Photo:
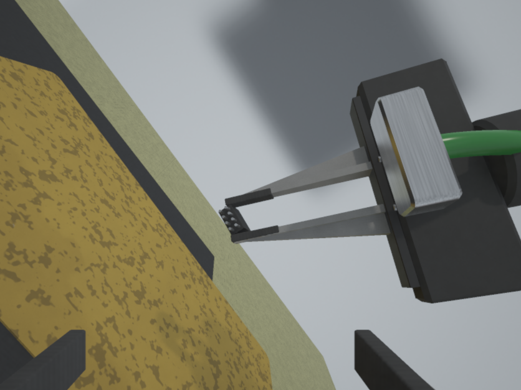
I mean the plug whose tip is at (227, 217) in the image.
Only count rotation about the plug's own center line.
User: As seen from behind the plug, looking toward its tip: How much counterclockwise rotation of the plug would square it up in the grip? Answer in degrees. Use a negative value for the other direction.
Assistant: +20

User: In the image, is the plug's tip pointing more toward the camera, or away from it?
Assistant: toward

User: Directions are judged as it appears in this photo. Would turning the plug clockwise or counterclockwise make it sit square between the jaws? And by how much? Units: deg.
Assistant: 20 deg clockwise

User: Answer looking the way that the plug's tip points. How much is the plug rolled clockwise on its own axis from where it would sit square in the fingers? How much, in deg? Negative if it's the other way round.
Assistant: +20
